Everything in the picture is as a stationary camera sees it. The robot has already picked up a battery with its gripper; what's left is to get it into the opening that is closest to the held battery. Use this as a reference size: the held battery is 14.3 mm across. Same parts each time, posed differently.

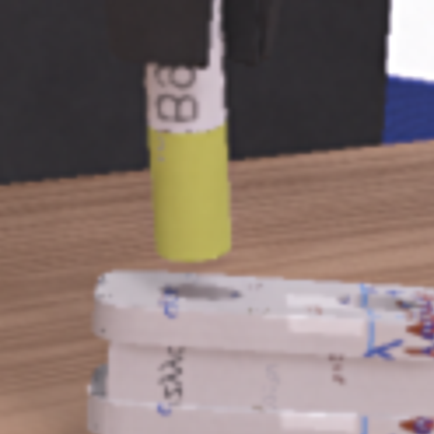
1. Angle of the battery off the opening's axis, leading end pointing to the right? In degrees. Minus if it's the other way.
6
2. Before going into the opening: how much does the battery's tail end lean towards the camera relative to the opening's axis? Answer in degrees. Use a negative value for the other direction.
11
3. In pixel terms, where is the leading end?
[193, 249]
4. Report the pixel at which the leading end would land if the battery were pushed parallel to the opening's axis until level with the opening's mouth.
[190, 294]

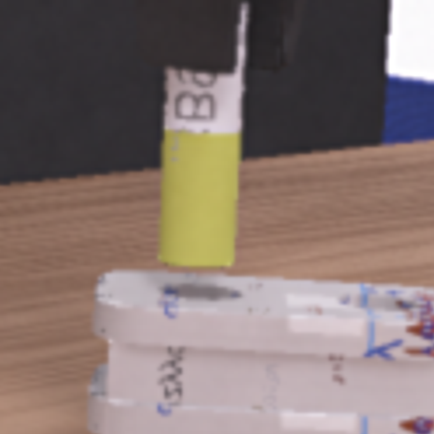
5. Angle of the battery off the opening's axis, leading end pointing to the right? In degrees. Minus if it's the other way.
1
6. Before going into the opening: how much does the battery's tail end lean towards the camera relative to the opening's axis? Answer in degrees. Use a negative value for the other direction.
-1
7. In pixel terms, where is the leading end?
[196, 262]
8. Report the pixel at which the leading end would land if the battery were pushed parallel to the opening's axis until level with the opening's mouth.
[194, 293]

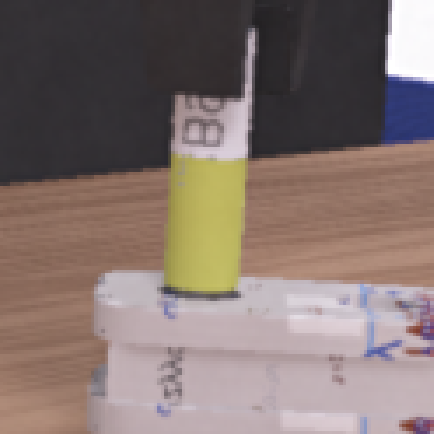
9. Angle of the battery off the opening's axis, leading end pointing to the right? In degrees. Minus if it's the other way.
0
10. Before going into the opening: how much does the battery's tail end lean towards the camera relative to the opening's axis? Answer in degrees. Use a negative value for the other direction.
0
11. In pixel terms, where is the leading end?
[201, 285]
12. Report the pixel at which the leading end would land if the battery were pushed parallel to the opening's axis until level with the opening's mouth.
[200, 292]

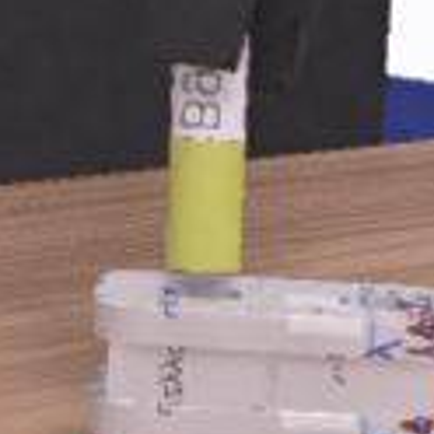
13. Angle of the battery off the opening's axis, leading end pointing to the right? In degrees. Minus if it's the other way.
2
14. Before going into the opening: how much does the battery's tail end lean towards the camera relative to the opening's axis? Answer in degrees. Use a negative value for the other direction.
-7
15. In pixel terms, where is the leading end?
[202, 271]
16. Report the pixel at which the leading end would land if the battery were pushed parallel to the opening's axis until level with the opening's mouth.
[201, 283]

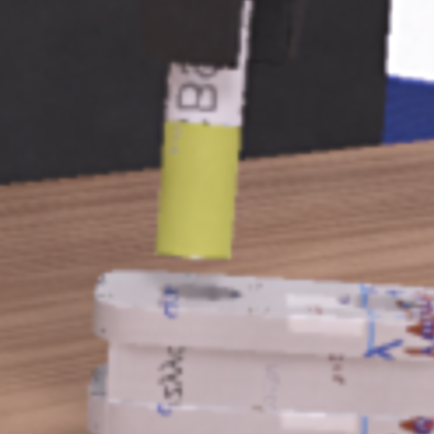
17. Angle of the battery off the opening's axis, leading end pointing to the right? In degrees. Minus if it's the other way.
-1
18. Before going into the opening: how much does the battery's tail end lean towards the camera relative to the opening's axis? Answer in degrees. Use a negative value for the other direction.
-8
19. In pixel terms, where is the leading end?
[192, 257]
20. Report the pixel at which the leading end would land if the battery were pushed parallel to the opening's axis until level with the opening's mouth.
[190, 290]

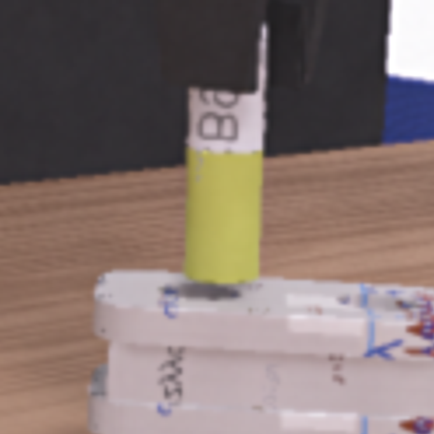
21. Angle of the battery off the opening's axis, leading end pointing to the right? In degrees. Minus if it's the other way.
2
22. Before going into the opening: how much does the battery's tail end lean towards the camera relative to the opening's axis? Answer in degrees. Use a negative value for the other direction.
1
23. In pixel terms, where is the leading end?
[221, 278]
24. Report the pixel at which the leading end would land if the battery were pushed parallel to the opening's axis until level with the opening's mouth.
[220, 287]

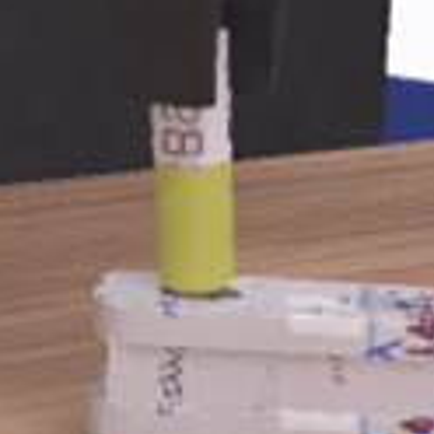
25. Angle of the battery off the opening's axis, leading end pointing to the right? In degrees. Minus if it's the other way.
5
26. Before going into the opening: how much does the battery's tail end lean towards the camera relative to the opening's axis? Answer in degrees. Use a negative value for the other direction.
13
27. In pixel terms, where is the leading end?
[196, 279]
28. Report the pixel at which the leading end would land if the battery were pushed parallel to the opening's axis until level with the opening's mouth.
[195, 293]

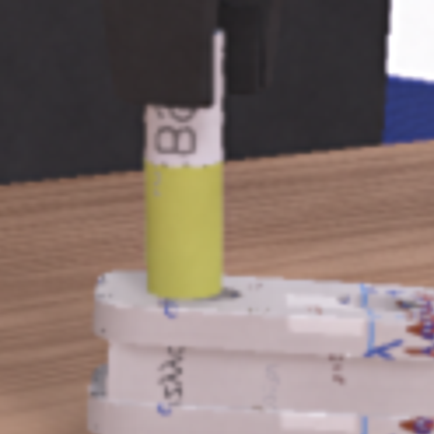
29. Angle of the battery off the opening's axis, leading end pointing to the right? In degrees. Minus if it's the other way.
4
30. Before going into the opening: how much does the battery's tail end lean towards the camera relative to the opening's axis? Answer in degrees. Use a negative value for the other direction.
4
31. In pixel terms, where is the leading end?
[184, 291]
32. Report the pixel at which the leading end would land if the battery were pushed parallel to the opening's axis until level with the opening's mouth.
[184, 295]
